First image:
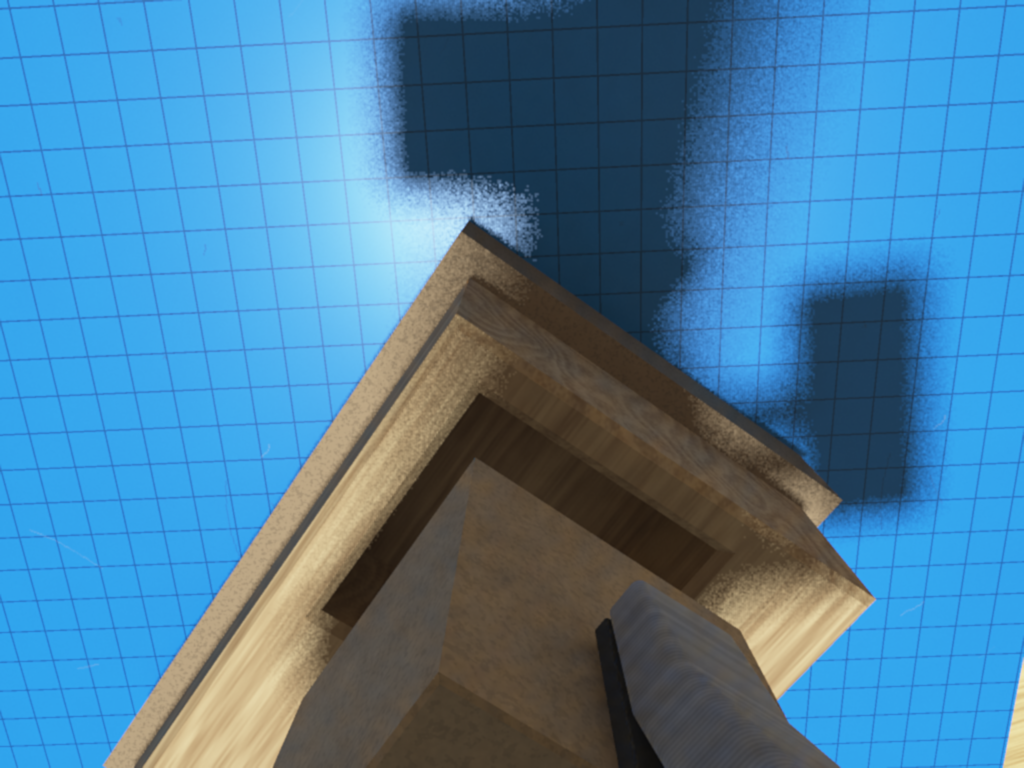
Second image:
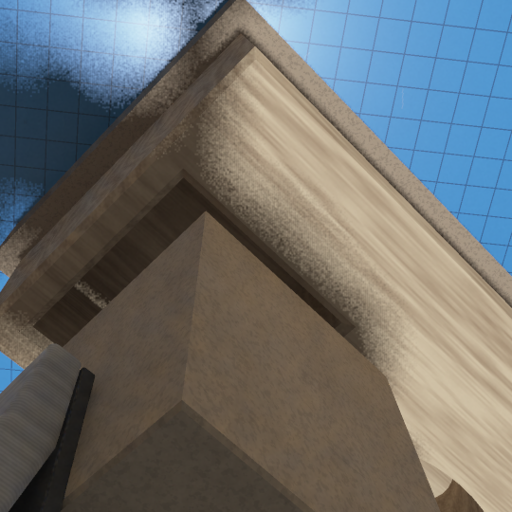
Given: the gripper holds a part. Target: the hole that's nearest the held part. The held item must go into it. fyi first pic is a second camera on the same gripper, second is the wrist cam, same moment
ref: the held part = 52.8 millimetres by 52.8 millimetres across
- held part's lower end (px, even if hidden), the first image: (517, 663)
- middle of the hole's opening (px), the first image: (516, 586)
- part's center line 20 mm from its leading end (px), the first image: (517, 748)
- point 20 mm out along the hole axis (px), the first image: (516, 656)
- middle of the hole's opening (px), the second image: (186, 329)
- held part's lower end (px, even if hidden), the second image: (209, 371)
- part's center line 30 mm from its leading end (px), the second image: (201, 485)
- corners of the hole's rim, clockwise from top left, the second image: (30, 331), (183, 180), (343, 327), (189, 455)
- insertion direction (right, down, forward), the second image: [0.00, -0.30, 0.95]
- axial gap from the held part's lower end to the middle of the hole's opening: 15.2 mm
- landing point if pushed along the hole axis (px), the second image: (207, 331)
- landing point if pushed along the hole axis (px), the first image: (517, 610)

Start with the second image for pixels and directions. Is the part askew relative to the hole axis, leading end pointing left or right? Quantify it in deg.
right, 3.7°

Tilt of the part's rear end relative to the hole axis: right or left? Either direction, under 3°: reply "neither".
left

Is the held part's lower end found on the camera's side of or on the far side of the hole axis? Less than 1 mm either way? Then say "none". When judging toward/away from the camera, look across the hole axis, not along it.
none

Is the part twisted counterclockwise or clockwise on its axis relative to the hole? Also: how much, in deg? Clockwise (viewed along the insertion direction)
counterclockwise, 0.5°

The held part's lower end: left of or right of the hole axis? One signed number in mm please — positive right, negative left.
5.1

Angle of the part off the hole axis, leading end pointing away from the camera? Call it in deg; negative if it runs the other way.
0.3

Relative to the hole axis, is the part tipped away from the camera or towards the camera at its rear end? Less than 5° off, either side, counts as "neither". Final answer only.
neither

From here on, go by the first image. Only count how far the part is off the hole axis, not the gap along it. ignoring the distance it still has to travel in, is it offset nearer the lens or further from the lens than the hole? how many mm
further from the lens, 5.1 mm

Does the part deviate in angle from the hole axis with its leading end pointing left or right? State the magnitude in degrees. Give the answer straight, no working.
right, 0.2°
